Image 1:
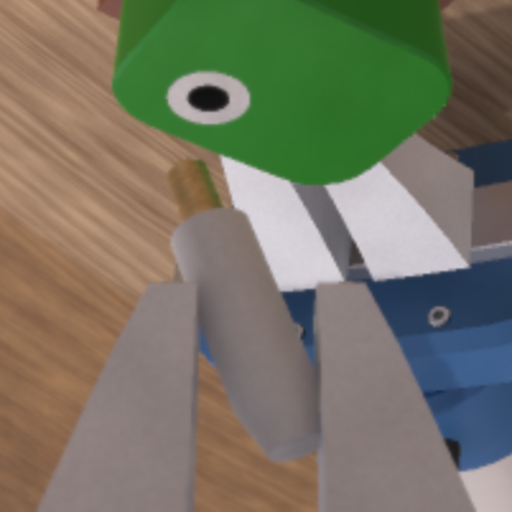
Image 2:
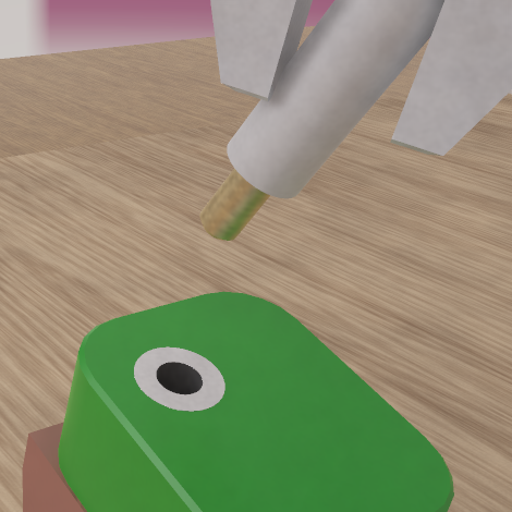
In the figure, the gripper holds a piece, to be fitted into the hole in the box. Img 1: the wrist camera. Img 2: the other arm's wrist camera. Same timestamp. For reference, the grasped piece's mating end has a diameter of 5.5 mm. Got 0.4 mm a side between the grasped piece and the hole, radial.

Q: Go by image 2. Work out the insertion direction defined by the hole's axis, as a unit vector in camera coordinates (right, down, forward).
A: [-0.14, 0.80, 0.58]
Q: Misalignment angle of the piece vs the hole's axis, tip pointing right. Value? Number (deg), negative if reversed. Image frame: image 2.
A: -19
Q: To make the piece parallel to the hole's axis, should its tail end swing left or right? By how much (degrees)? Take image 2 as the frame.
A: 19 deg left
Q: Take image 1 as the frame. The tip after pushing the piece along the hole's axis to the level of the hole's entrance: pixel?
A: (191, 64)
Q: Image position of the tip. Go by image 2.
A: (215, 228)
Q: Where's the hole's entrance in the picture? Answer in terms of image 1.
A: (208, 98)
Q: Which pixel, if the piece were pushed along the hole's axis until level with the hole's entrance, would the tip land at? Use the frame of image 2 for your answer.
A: (183, 340)
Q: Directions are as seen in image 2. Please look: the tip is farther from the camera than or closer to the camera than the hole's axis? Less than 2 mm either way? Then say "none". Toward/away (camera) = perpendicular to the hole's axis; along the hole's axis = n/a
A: farther
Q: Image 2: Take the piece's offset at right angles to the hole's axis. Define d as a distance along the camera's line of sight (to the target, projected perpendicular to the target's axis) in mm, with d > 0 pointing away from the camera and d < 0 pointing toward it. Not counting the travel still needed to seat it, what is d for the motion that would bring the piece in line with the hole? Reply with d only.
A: -8.0
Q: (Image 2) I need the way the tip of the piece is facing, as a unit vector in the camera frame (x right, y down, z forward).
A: [-0.42, 0.65, 0.63]
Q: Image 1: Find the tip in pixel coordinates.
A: (185, 168)
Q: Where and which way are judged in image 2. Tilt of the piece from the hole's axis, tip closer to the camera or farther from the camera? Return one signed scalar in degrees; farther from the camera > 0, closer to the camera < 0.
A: +3
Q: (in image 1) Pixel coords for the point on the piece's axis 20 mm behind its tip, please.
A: (232, 289)
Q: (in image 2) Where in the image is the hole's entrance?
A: (179, 378)
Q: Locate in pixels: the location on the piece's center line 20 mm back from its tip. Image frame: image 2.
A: (307, 111)
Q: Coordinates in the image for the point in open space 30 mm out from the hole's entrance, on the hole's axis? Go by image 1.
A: (201, 270)
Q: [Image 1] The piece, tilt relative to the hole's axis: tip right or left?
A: left
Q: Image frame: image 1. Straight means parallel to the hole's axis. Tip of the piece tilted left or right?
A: Left
